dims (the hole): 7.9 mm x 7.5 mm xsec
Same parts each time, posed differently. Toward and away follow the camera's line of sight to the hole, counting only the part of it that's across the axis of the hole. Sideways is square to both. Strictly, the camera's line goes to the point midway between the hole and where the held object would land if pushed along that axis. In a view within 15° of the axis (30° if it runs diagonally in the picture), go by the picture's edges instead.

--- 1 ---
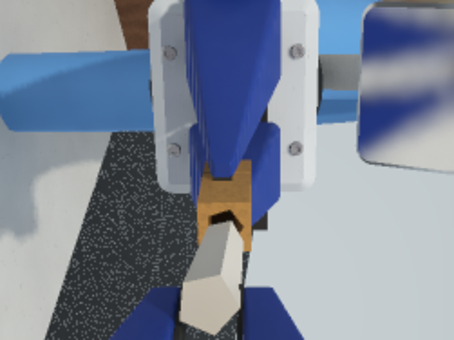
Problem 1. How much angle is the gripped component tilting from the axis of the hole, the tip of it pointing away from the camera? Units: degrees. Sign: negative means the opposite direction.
13
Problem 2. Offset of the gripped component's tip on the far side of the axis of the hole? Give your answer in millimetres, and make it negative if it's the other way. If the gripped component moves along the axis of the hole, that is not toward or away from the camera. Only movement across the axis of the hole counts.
-1.4
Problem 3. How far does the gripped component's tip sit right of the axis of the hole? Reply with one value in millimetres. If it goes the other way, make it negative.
0.0
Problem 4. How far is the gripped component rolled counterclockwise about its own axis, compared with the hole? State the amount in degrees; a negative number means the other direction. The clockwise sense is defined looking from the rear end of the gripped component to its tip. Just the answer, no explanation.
-6
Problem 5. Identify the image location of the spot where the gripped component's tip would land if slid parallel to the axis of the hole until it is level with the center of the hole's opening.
(225, 221)

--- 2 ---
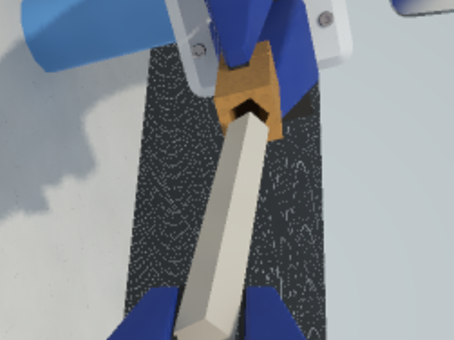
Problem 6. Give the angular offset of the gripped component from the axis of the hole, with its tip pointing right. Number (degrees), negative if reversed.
4
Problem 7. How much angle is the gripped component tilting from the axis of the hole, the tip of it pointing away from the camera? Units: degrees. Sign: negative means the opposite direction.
-3
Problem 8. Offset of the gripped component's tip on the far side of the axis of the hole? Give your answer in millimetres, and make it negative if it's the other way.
0.1
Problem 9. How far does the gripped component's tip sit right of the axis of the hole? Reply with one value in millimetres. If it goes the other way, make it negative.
0.0
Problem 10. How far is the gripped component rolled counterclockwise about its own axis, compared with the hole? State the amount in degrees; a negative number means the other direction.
-1
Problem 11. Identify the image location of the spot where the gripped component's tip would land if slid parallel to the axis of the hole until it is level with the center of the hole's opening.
(248, 119)

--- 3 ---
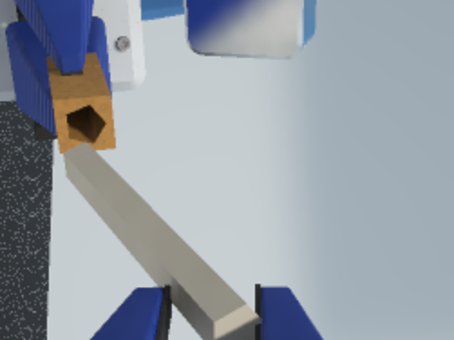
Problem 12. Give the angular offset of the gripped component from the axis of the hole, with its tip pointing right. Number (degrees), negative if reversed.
-13
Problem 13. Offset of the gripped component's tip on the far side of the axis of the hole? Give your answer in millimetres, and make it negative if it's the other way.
2.7
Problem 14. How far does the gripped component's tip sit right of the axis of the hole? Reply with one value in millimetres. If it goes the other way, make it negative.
-2.1
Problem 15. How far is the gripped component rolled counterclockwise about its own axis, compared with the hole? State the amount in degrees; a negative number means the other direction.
0
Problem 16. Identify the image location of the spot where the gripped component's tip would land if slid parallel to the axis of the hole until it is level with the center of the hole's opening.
(77, 140)

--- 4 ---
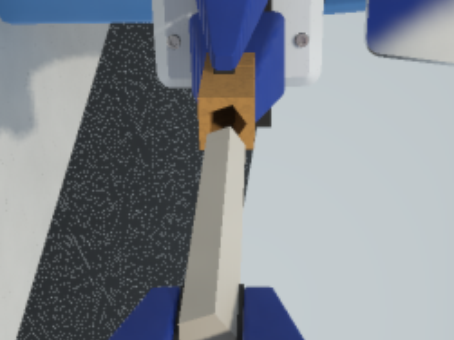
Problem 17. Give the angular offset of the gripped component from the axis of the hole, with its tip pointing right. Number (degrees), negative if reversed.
0
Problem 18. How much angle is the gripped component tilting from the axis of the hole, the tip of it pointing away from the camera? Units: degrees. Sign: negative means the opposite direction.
0
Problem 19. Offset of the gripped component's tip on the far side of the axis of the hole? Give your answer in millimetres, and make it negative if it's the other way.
0.0
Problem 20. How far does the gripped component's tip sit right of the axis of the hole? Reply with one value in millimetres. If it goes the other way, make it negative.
0.0
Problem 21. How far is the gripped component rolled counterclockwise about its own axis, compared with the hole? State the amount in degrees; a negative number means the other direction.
0
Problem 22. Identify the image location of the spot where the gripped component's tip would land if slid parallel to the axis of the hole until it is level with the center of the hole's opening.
(226, 124)

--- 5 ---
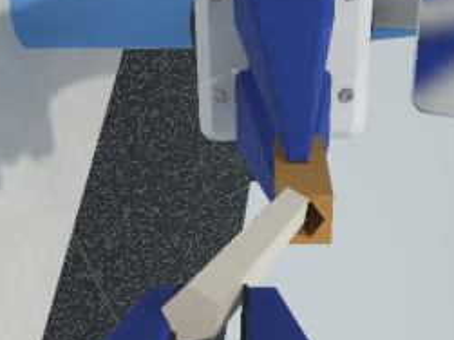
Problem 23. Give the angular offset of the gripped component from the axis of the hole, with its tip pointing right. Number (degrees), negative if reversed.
11
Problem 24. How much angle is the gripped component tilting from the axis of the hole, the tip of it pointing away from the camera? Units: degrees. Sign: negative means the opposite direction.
14
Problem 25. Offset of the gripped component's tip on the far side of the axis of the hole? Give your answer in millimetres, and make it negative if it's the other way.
-5.1
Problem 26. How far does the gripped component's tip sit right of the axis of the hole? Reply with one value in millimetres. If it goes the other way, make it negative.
-2.5
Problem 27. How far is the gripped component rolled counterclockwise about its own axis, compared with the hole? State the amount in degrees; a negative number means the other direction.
27
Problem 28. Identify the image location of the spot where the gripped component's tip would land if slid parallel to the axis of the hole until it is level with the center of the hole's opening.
(289, 198)

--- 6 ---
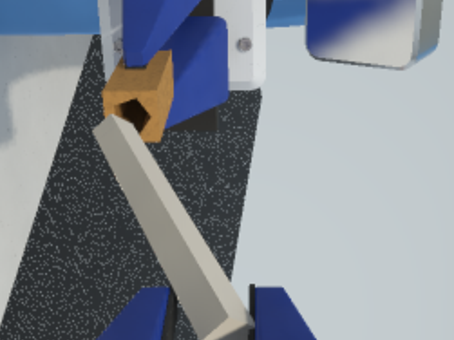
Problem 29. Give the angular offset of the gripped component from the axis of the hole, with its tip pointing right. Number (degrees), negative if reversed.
-20
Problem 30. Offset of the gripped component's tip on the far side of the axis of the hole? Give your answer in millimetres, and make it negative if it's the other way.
-2.8
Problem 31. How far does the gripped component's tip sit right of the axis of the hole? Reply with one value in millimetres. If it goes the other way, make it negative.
-1.9
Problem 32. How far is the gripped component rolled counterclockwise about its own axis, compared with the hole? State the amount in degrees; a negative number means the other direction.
19
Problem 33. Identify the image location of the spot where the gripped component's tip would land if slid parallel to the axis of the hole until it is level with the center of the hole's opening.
(128, 100)

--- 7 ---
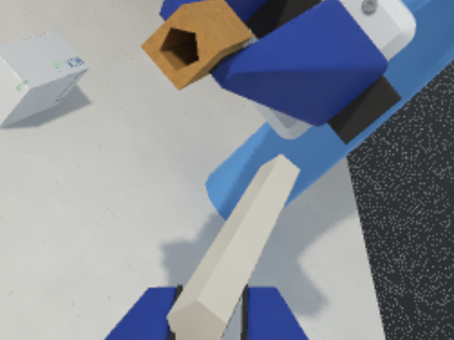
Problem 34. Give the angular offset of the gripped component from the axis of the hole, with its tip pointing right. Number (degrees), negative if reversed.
0
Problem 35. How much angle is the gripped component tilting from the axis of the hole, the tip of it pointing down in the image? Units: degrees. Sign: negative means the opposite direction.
-3
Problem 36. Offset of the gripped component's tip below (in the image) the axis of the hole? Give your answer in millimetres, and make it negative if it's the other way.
22.3
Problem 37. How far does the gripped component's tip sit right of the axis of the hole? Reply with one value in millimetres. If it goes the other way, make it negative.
19.8
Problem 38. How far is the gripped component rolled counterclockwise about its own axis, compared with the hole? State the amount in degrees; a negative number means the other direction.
-27
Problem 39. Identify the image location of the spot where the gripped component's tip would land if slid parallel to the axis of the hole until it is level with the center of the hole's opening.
(281, 171)

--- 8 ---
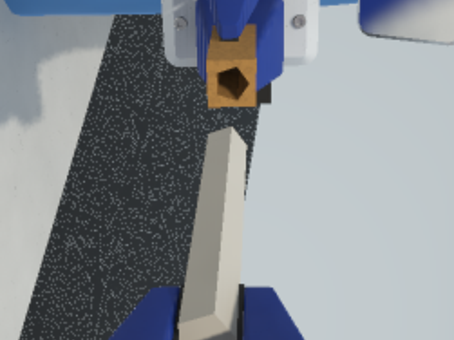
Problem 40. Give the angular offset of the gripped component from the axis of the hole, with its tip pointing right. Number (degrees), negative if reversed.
0
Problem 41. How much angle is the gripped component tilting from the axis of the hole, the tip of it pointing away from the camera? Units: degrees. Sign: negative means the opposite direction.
0
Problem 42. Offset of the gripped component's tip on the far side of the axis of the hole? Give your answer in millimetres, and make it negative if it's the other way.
0.1
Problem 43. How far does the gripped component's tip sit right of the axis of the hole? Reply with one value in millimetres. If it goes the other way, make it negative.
0.0
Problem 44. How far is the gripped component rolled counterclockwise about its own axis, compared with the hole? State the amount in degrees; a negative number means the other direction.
0
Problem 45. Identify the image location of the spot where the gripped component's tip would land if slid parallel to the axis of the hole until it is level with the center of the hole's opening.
(231, 84)
